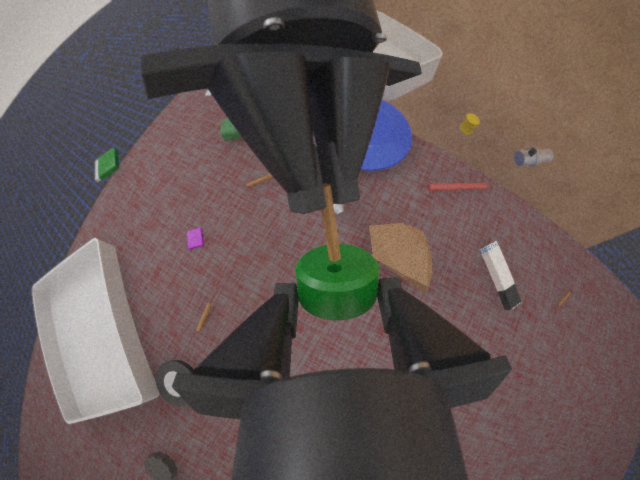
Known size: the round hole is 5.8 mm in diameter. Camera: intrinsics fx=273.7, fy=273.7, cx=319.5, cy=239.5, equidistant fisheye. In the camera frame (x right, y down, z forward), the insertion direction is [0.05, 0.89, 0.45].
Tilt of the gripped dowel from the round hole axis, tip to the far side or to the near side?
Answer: Far side
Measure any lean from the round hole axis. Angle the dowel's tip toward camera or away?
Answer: toward
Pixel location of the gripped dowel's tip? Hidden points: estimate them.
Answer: (335, 258)
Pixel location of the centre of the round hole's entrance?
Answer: (334, 268)
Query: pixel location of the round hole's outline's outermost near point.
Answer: (334, 272)
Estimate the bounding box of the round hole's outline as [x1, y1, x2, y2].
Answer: [326, 264, 342, 272]
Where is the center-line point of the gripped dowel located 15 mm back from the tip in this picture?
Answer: (329, 223)
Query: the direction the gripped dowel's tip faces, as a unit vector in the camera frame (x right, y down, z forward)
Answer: [0.15, 0.85, 0.50]
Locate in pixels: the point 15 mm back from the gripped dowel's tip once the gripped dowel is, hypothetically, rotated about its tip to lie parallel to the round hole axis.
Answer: (333, 221)
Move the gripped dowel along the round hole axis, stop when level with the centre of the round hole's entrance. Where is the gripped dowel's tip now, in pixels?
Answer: (335, 267)
